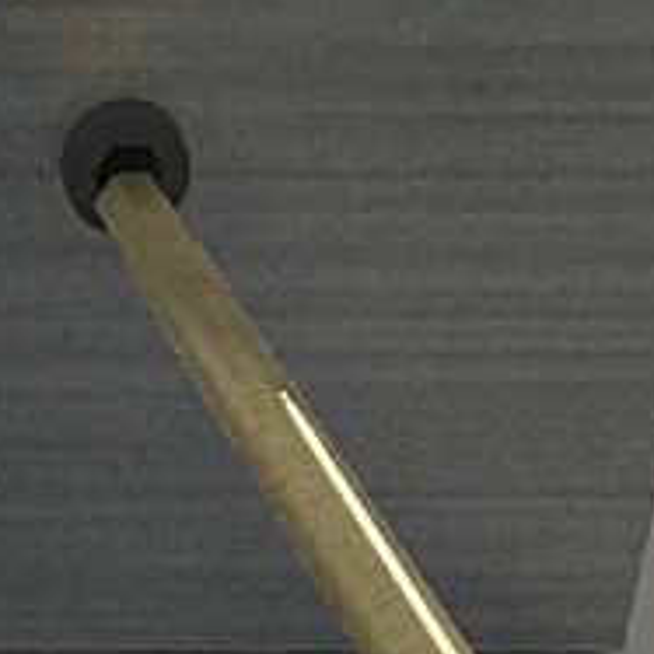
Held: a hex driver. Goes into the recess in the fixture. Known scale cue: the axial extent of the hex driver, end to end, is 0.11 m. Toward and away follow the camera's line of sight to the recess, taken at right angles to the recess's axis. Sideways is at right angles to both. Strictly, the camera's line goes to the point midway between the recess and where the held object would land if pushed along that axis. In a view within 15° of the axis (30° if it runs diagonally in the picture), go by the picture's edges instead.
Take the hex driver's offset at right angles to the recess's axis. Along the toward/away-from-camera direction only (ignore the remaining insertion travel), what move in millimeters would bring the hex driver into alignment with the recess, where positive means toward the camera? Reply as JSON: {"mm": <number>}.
{"mm": 0.7}
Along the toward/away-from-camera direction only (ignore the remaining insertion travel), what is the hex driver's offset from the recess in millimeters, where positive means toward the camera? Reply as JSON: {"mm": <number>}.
{"mm": -0.7}
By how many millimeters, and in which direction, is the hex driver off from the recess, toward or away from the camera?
0.7 mm away from the camera
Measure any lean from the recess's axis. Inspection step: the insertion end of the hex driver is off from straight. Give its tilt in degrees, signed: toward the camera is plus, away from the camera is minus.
4°
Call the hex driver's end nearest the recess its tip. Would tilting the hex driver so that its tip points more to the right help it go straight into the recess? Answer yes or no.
yes
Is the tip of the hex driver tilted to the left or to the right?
The tip is tilted to the left.
